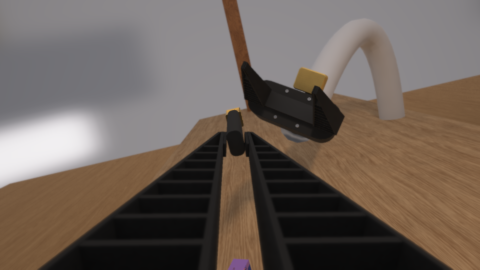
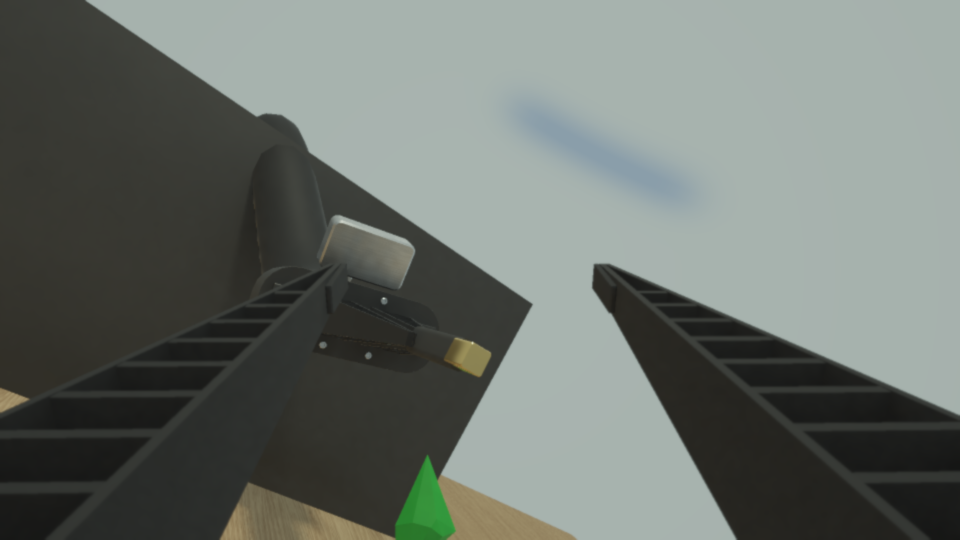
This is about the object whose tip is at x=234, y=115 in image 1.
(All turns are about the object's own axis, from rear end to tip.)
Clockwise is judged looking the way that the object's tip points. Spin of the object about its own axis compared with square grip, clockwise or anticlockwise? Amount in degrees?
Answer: 14° anticlockwise
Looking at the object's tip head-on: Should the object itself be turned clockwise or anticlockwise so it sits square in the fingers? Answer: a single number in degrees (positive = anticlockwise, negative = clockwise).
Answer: +14
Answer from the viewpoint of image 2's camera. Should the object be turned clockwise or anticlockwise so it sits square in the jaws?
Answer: Anticlockwise
